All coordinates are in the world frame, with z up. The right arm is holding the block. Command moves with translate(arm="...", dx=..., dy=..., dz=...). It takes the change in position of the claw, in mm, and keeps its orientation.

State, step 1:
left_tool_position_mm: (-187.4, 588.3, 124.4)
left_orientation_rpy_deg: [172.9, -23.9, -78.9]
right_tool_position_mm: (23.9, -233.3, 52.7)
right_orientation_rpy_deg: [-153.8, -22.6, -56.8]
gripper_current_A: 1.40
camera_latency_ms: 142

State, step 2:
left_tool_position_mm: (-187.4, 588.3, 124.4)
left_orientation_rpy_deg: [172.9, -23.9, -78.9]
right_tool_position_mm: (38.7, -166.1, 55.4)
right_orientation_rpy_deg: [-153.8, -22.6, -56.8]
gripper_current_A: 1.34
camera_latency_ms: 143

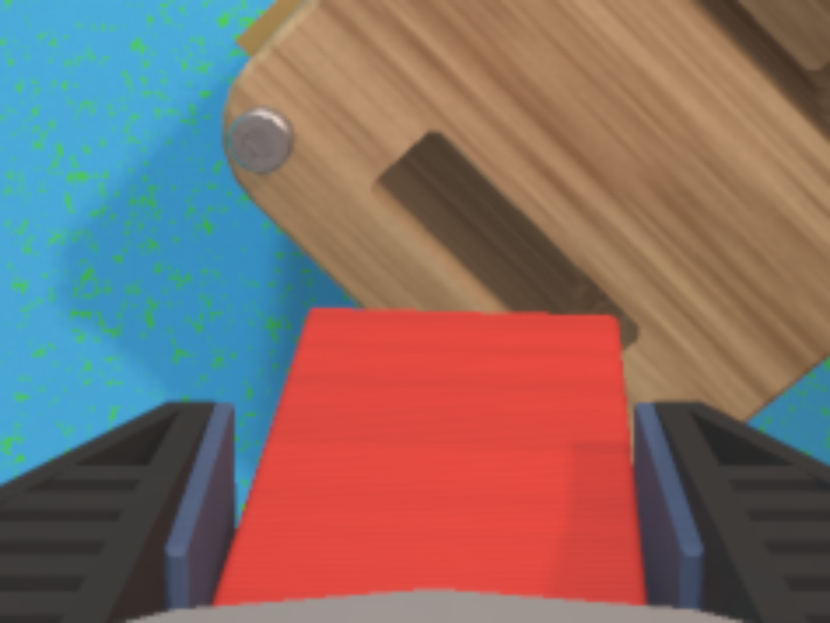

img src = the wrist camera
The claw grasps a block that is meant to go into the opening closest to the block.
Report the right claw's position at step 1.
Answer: (23.9, -233.3, 52.7)
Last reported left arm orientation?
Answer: [172.9, -23.9, -78.9]
